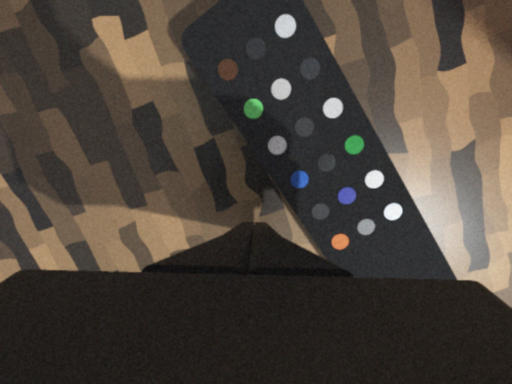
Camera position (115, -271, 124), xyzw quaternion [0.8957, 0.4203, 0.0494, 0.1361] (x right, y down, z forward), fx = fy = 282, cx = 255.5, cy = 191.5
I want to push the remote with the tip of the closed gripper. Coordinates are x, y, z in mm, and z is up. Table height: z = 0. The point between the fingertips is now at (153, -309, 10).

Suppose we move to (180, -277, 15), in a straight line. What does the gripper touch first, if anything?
The remote

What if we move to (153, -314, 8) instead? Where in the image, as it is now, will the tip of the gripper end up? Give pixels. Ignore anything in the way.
(245, 239)

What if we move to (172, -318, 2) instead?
(264, 264)

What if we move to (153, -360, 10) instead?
(171, 296)
